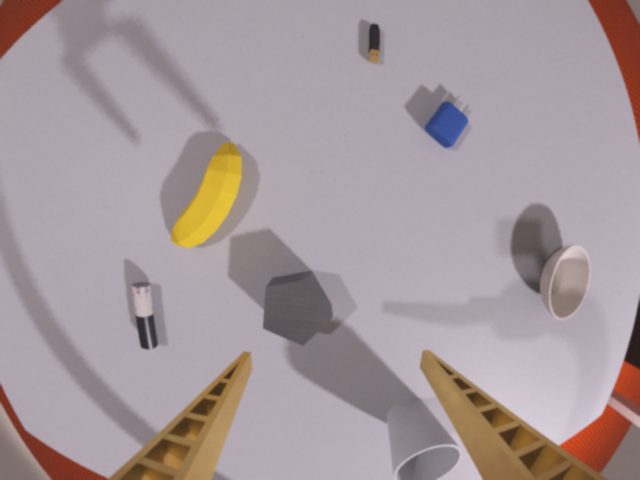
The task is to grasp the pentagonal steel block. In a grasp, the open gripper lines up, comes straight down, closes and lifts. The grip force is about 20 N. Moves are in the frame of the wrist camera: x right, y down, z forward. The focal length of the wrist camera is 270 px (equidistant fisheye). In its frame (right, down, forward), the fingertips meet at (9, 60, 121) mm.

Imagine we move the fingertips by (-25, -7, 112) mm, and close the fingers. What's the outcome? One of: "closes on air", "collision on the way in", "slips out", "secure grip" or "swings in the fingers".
secure grip

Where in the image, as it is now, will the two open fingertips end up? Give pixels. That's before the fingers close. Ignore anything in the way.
(254, 299) and (349, 301)

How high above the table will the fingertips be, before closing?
10 mm
